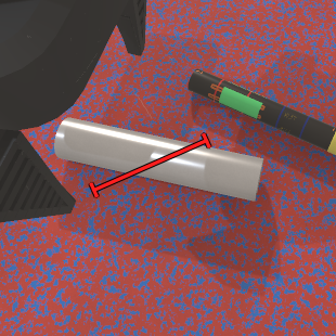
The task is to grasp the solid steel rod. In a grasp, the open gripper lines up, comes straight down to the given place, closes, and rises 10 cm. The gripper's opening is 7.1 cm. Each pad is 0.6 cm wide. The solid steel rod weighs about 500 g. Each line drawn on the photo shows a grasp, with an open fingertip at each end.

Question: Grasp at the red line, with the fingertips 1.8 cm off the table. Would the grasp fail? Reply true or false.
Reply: true
